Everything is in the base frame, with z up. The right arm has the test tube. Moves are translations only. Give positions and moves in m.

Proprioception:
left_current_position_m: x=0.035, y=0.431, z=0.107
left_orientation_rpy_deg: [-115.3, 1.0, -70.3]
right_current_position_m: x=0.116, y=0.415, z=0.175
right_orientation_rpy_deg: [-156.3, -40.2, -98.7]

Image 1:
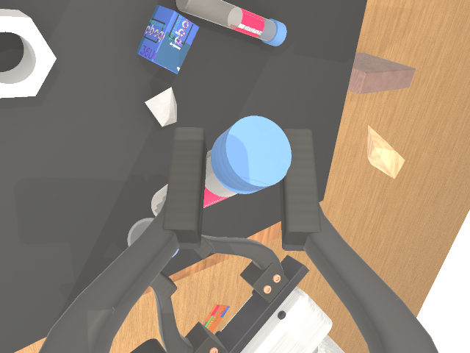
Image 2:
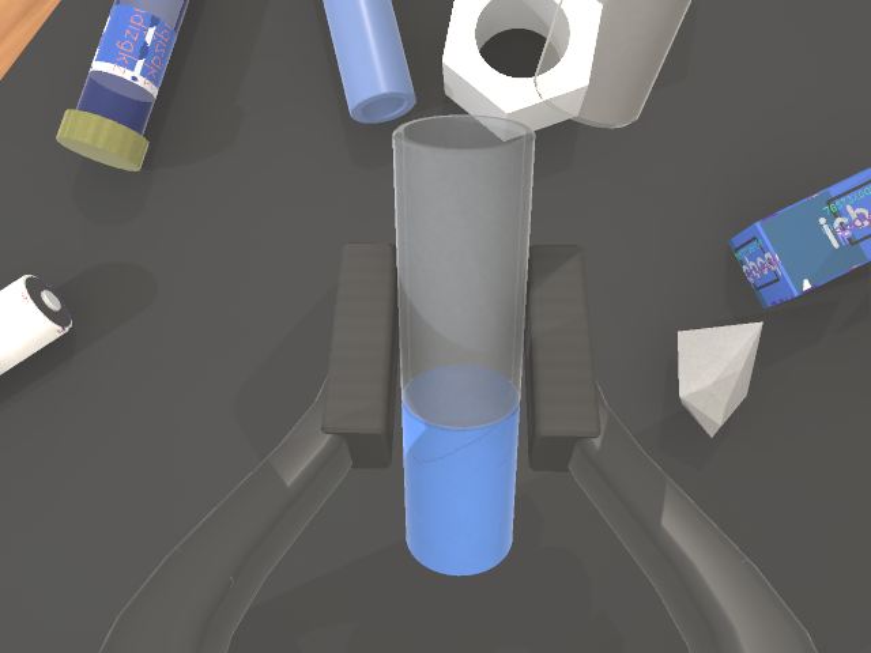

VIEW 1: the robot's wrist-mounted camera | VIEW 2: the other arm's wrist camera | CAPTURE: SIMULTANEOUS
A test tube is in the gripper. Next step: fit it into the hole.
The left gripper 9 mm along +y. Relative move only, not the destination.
x=0.000, y=0.009, z=0.000
